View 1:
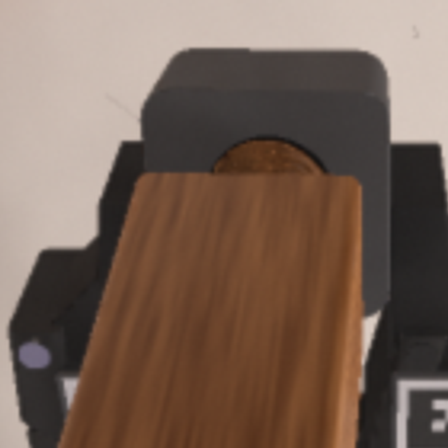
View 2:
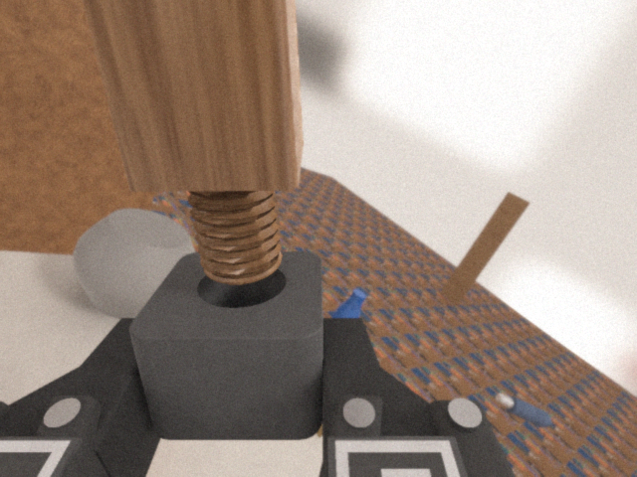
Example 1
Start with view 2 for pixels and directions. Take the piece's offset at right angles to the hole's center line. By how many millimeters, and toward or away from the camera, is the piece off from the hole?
1.9 mm away from the camera.
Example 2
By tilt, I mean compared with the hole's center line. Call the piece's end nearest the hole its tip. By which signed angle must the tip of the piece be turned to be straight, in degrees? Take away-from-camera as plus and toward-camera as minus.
-6°
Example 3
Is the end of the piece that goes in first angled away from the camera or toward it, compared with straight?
away
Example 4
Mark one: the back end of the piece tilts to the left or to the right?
left
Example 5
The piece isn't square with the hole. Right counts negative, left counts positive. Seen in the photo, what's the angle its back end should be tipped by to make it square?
-2°
